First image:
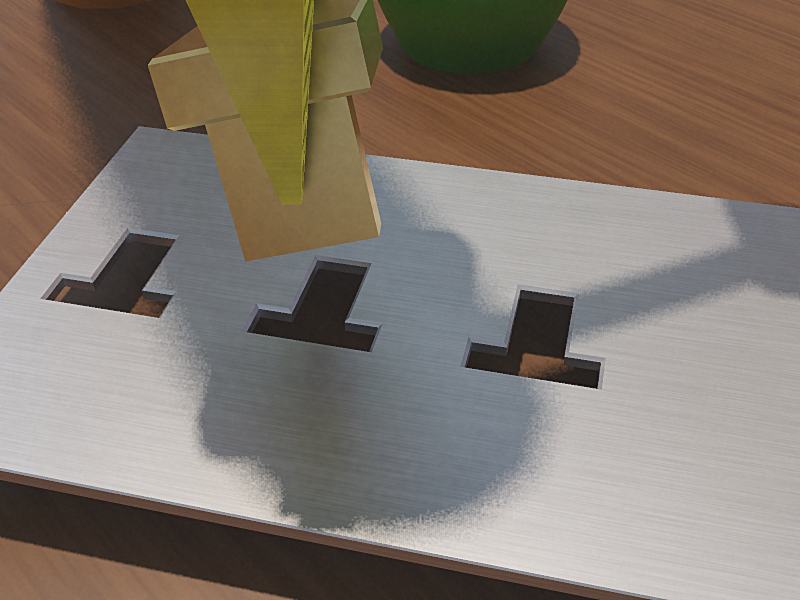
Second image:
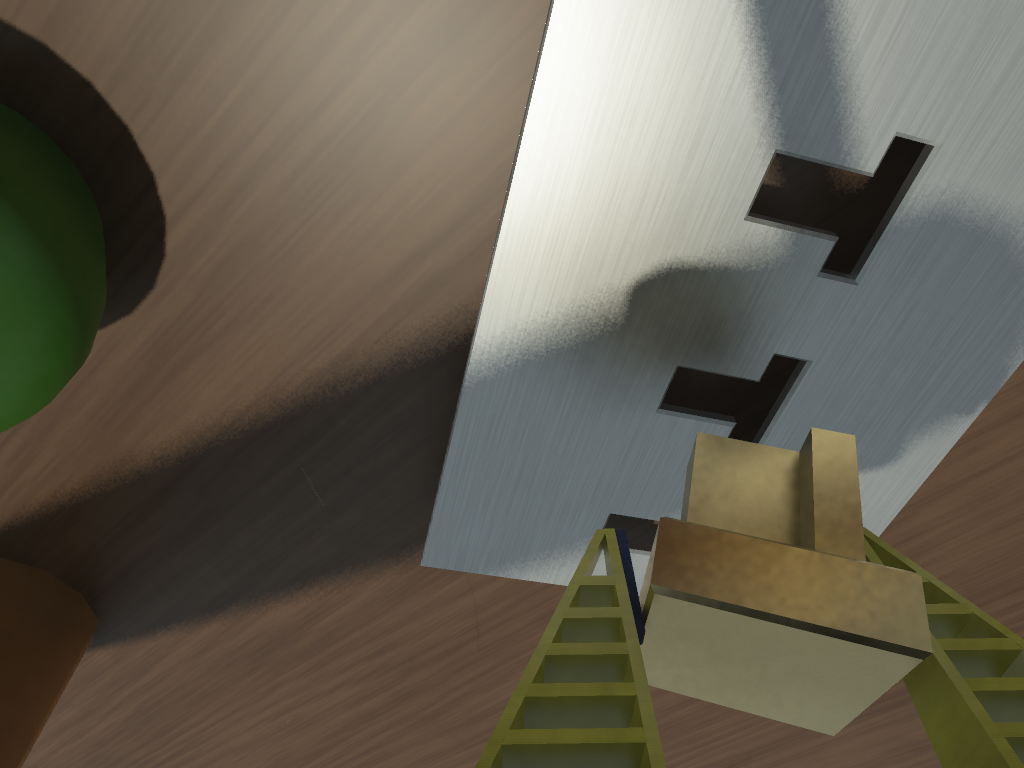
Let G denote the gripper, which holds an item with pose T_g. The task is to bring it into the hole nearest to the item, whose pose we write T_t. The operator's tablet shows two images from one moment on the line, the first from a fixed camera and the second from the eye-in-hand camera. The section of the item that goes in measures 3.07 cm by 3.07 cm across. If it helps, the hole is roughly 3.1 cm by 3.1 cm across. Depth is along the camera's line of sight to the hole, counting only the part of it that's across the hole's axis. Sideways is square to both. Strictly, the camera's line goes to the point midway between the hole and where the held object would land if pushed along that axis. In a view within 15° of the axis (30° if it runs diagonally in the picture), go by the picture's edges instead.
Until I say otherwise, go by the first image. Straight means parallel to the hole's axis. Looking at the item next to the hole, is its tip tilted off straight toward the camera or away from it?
Its tip is tilted off toward the camera.
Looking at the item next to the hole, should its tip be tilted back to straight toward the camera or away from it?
Its tip should be tilted back away from the camera.
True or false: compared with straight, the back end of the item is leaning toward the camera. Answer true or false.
false
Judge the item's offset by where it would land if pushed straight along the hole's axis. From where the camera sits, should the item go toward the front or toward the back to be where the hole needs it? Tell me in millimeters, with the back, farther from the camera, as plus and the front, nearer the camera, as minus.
+1.4 mm
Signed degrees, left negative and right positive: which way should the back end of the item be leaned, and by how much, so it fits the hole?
+9.5°
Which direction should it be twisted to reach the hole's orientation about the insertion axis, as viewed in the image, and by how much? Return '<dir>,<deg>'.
clockwise,13.0
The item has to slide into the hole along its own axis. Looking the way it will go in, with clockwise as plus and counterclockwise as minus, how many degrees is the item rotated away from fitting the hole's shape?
-13.0°
